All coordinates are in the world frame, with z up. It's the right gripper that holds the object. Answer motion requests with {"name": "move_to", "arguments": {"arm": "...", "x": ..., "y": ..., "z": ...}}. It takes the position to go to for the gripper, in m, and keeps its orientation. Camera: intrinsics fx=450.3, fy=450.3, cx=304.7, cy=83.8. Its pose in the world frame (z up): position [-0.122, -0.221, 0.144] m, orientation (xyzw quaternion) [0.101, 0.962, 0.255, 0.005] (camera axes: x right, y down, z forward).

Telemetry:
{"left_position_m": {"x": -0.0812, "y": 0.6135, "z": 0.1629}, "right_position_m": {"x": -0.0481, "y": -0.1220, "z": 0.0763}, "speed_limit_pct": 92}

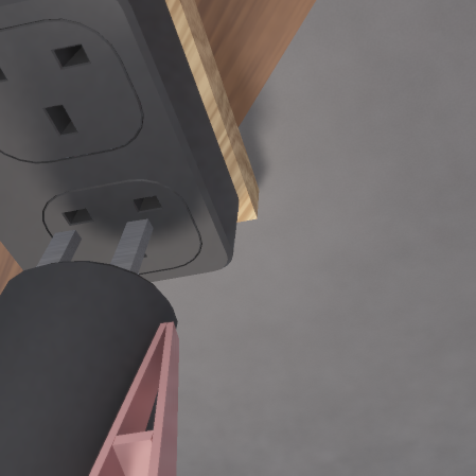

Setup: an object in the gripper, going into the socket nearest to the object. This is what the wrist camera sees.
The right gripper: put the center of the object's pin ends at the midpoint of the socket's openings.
{"name": "move_to", "arguments": {"arm": "right", "x": -0.0481, "y": -0.1222, "z": 0.0698}}
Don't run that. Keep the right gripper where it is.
{"name": "move_to", "arguments": {"arm": "right", "x": -0.0481, "y": -0.1220, "z": 0.0763}}
